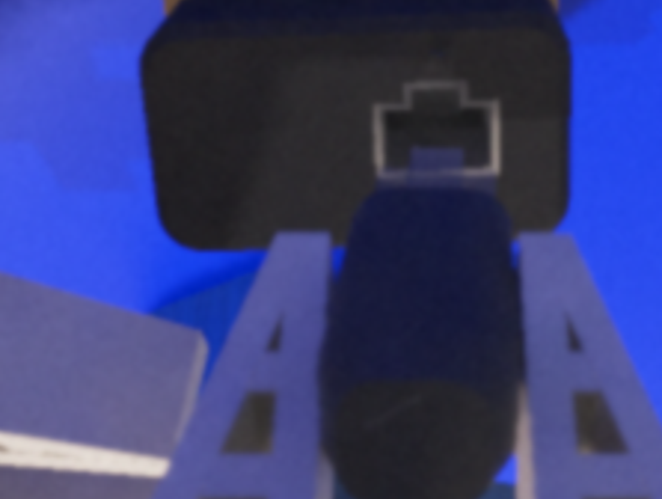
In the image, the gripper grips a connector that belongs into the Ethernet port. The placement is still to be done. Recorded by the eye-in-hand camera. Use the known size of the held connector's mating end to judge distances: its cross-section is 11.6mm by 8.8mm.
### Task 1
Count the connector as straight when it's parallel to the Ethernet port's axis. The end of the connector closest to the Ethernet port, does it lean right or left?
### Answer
It leans right.
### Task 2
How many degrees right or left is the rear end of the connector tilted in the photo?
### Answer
3° left.
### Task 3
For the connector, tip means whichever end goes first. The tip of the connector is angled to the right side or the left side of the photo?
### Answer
It is angled to the right side.
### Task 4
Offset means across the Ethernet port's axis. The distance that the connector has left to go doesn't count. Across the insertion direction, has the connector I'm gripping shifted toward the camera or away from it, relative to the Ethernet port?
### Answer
It has shifted away from the camera.
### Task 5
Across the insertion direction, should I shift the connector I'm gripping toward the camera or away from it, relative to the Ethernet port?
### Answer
I should shift it toward the camera.
